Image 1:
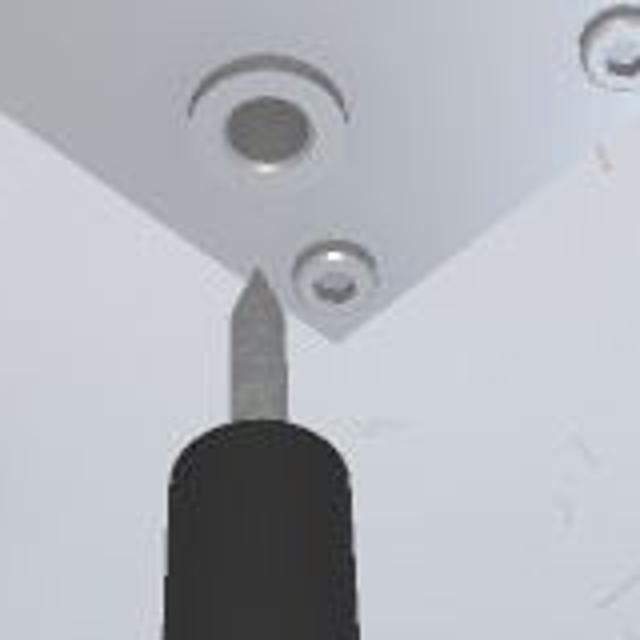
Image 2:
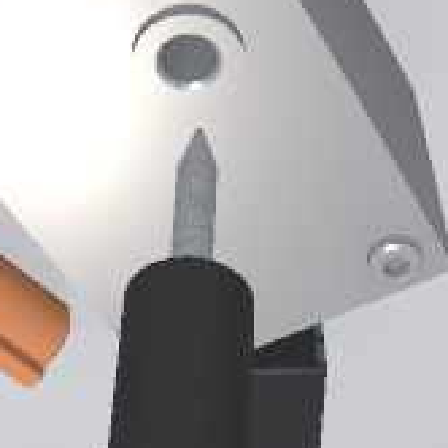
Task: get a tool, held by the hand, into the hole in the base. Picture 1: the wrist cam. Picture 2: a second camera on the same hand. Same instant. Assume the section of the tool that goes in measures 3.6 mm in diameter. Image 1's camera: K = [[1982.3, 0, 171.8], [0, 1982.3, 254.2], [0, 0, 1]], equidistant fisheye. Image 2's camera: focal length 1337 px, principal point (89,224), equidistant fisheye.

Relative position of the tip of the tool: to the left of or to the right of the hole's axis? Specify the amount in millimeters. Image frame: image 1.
left, 0.4 mm
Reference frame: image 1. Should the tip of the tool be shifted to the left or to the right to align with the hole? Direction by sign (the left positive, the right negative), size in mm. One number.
-0.4
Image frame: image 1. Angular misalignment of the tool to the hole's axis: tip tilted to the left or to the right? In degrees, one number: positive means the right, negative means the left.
-1
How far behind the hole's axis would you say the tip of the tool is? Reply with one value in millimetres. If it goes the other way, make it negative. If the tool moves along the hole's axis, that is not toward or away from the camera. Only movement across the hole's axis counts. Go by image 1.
1.5
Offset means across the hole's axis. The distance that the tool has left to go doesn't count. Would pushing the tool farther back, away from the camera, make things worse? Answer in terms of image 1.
Yes
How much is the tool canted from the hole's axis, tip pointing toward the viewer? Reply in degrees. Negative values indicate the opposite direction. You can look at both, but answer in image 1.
-5
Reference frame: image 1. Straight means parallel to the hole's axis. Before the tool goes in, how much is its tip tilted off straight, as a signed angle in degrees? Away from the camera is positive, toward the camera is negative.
+5°
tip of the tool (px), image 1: (257,270)
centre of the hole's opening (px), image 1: (267,135)
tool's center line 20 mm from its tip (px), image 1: (259,476)
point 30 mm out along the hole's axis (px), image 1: (259,445)
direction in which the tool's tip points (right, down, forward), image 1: [0.03, -0.59, 0.81]
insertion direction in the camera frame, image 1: [0.05, -0.66, 0.75]
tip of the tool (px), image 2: (199,129)
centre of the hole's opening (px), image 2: (188,62)
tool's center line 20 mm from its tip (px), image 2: (189,292)
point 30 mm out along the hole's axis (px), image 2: (190,268)
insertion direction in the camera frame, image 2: [0.05, -0.66, 0.75]
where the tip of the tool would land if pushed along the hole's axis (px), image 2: (197,51)
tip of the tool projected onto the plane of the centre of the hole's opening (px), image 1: (260,151)
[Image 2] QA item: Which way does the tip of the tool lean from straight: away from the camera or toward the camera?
The tip leans 4° toward the camera.
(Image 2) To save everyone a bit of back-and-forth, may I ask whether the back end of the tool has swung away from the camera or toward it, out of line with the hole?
Away
